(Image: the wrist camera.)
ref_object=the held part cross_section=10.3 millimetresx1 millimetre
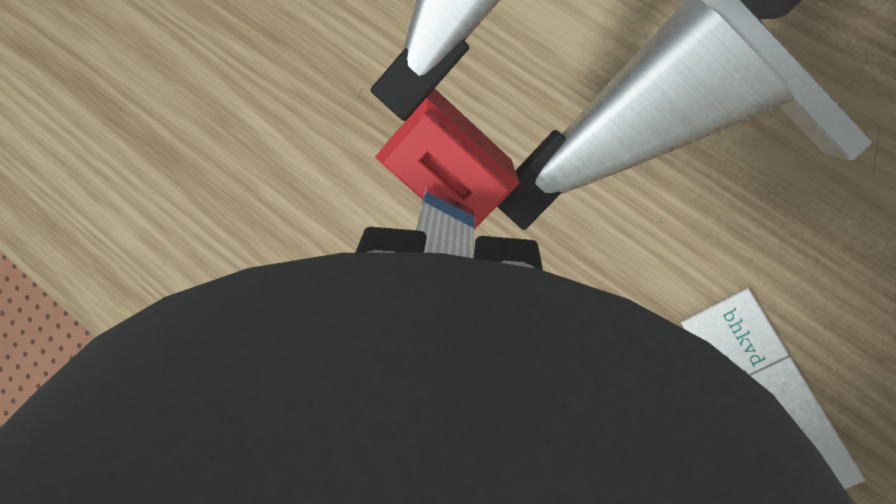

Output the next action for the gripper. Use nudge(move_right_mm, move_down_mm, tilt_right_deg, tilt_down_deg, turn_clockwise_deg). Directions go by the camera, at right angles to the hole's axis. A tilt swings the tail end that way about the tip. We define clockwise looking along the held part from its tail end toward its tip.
nudge(-0.9, -4.2, 0, -4, 14)
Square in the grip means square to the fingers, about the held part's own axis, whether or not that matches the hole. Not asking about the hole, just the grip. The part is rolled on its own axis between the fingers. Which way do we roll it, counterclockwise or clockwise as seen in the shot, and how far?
Counterclockwise, 24°
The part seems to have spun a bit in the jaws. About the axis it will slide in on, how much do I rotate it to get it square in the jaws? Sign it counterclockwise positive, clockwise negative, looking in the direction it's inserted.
24°
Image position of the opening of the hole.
(445, 176)
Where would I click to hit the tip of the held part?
(450, 200)
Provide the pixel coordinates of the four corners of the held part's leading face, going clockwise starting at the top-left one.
(427, 185), (474, 210), (472, 214), (425, 189)
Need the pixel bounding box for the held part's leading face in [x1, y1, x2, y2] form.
[425, 185, 474, 214]
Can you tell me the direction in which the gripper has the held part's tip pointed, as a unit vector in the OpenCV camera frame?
[0.04, -0.37, 0.93]
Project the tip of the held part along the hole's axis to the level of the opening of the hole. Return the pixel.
(450, 198)
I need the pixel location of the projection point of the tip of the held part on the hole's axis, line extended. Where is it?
(445, 178)
